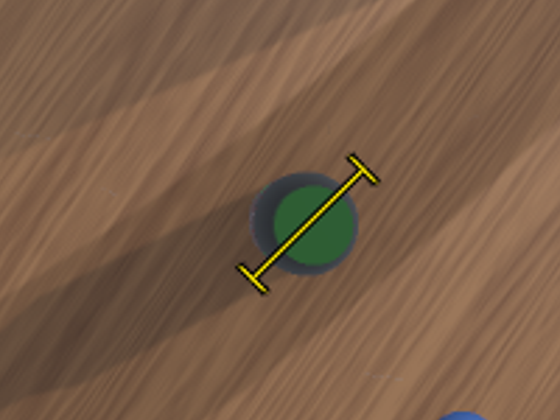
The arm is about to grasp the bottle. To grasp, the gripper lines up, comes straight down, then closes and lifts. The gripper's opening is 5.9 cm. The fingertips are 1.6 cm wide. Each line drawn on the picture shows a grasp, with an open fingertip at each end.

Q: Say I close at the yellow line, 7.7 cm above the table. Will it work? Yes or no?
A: Yes
